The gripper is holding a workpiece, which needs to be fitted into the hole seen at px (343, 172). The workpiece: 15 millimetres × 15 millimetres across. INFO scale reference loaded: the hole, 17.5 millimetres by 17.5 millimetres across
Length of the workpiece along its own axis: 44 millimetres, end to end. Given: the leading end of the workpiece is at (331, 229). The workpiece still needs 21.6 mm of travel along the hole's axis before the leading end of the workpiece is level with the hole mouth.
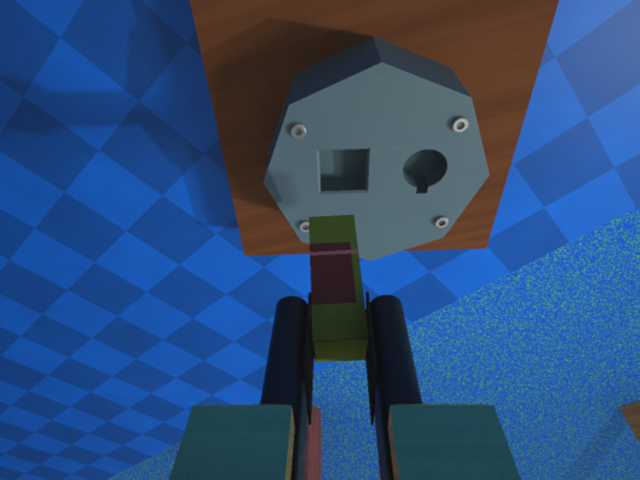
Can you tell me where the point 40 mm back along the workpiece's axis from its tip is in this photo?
(339, 337)

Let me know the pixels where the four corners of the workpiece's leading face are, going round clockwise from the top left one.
(308, 216), (353, 213), (352, 241), (311, 243)

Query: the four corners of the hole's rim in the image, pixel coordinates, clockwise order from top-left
(318, 151), (367, 149), (366, 190), (320, 192)

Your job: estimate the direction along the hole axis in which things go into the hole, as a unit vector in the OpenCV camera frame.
[0.00, -0.65, 0.76]

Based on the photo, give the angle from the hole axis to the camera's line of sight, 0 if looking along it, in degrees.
31 degrees

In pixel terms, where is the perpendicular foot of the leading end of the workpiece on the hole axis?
(346, 206)

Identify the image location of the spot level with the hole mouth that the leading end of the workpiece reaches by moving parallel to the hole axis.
(330, 194)

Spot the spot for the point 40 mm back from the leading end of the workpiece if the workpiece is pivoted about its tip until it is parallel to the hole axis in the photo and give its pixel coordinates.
(334, 321)

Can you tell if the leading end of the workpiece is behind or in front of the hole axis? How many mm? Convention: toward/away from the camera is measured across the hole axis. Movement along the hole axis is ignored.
behind, 9.5 mm

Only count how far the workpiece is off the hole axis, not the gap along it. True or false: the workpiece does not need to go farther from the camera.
True

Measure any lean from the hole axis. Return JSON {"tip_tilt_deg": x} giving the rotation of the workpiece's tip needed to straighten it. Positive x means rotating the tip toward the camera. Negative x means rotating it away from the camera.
{"tip_tilt_deg": -12}

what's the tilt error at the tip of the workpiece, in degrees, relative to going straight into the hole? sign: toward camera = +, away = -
+12°

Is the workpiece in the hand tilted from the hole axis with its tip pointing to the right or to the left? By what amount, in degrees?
left, 1 degree

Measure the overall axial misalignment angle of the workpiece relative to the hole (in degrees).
12 degrees
